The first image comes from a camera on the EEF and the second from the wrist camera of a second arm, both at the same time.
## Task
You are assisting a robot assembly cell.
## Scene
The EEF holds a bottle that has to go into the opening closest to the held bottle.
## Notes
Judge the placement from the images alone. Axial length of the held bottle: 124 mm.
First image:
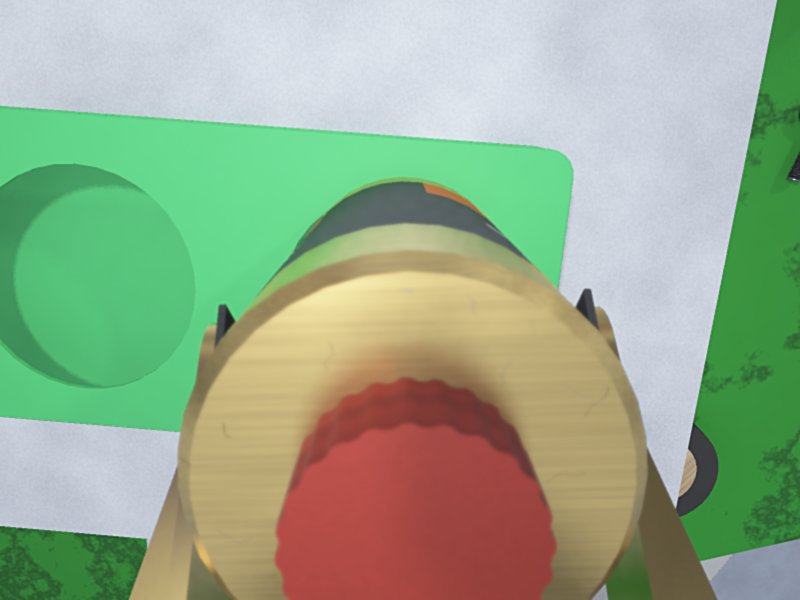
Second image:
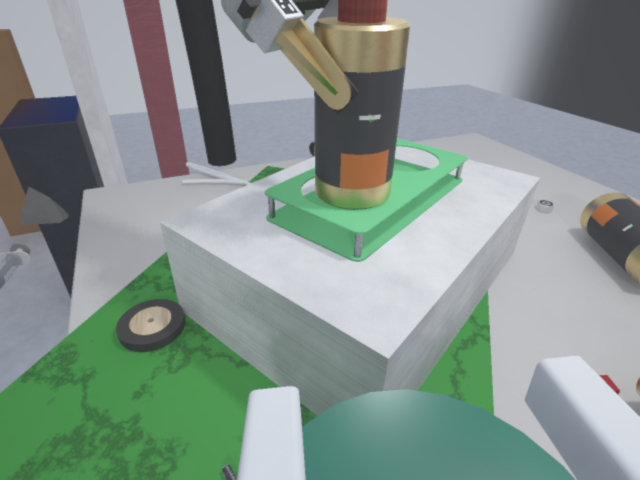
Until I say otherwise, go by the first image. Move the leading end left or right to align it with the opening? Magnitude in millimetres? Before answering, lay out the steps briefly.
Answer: Leading end at (403, 278), opening at (396, 306)
Gap along the axis ≈ 1.1 mm
Pushed straight in, it lands at (403, 277)
Its miss has a component of 6.8 px right
Scale that way ≈ 3.54 px/mm
Offset = 6.8 / 3.54 = 1.9 mm
Answer: 1.9 mm left
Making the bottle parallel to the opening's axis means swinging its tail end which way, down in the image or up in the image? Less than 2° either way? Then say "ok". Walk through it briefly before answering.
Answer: Leading end at (403, 278)
50 mm back along its center line: (405, 331)
If it were straight, that would be at (396, 332)
The difference has a component of 0.6 px up in the image
At about 4.62 px/mm, that's 0.6 / 4.62 = 0.1 mm
Its tail end leans asin(0.1 / 50) = 0° that way
Answer: ok
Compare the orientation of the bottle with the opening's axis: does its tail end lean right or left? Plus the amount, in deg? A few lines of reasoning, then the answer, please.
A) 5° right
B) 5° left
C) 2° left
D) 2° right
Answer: Leading end at (403, 278)
50 mm back along its center line: (405, 331)
If it were straight, that would be at (396, 332)
The difference has a component of 9.6 px right
At about 4.84 px/mm, that's 9.6 / 4.84 = 2.0 mm
Its tail end leans asin(2.0 / 50) = 2° that way, so its leading end points left
Answer: D
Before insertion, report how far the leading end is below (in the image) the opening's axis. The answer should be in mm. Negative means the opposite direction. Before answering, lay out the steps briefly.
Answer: Leading end at (403, 278), opening at (396, 306)
Gap along the axis ≈ 1.1 mm
Pushed straight in, it lands at (403, 277)
Its miss has a component of 29.0 px up in the image
Scale that way ≈ 3.44 px/mm
Offset = 29.0 / 3.44 = 8.4 mm
Answer: -8.4
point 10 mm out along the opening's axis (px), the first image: (395, 316)
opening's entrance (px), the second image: (344, 189)
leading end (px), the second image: (352, 192)
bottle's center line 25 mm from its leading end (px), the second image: (354, 160)
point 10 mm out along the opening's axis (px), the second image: (344, 177)
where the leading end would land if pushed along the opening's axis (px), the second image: (352, 193)
